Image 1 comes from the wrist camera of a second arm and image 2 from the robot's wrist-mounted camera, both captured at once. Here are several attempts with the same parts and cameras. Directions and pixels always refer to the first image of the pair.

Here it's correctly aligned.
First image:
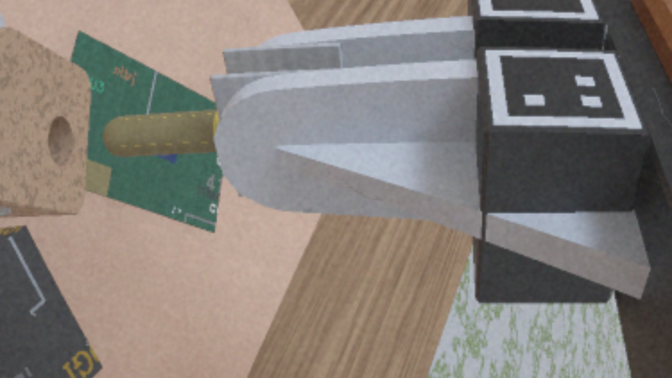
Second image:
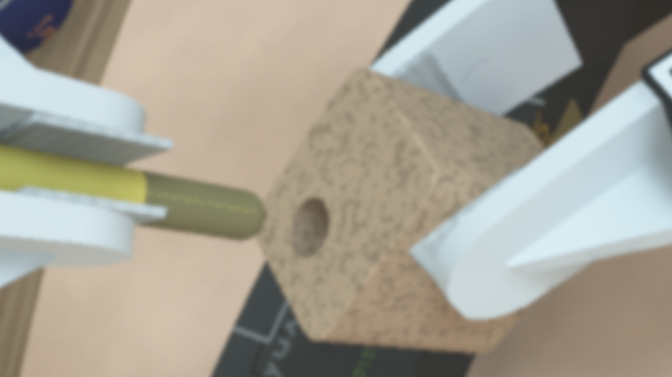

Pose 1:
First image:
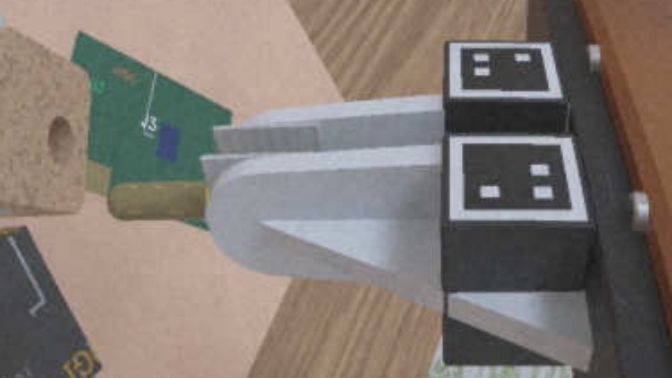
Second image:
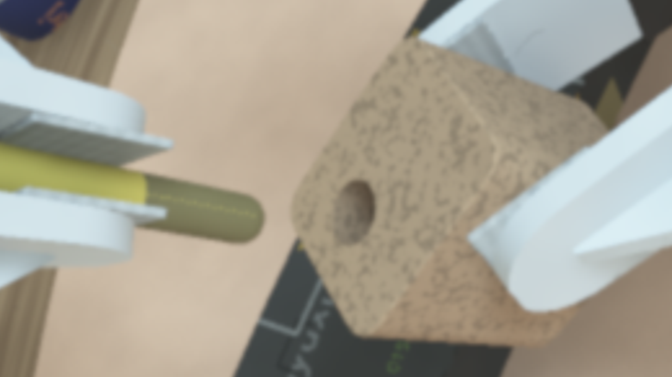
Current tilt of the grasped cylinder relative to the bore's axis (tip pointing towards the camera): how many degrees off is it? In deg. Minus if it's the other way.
-2
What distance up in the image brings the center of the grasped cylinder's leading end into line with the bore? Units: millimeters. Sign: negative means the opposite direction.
10
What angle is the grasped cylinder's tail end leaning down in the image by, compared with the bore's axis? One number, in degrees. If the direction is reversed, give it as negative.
0
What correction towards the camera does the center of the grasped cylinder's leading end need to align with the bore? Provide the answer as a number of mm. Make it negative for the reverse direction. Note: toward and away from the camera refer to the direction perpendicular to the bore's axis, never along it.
8
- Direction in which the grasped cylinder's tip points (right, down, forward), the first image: [-1.00, -0.01, 0.08]

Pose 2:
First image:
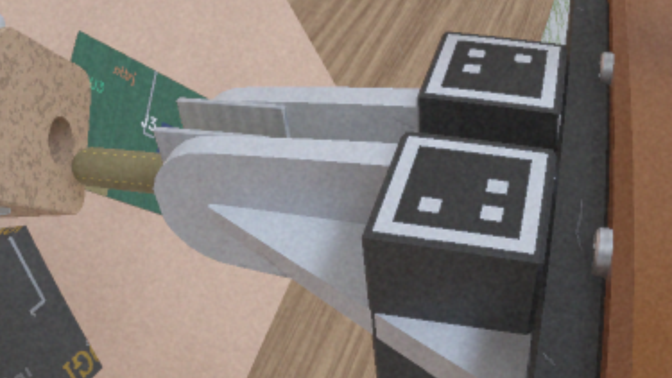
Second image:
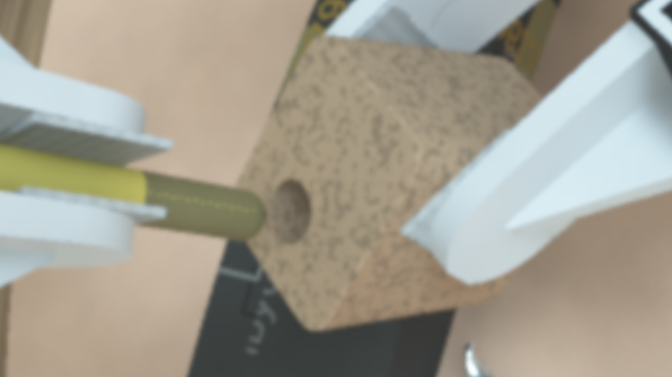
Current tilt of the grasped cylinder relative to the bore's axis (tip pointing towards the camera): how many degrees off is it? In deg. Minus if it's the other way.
-9
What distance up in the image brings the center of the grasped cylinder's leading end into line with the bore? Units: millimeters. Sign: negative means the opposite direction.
4
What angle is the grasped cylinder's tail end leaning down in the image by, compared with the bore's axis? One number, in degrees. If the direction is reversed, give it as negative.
7
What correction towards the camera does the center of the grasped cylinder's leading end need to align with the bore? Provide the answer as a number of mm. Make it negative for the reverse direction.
3
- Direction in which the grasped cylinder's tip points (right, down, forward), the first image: [-0.98, -0.15, 0.16]

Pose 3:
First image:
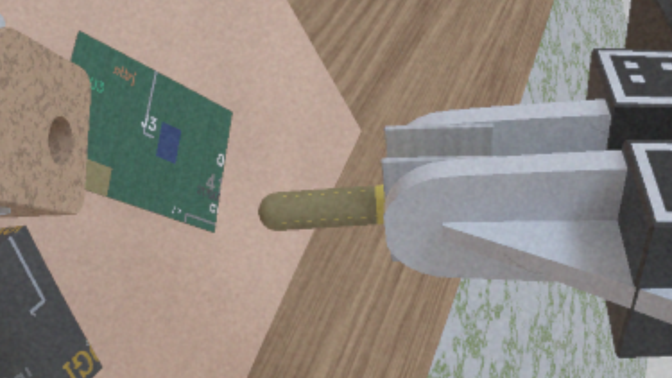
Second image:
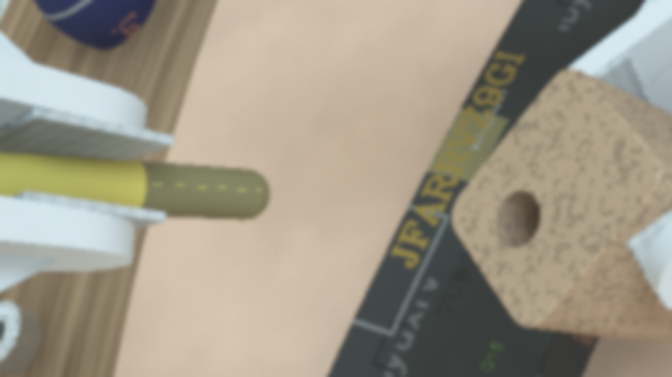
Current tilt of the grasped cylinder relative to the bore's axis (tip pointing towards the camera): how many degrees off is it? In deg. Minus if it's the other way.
5
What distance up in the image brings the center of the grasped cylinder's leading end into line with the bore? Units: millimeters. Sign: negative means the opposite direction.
12
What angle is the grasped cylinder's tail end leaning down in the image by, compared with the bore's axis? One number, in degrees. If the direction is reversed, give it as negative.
-3
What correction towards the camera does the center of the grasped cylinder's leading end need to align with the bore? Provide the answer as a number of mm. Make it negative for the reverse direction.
9
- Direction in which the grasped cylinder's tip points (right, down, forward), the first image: [-1.00, 0.06, -0.04]
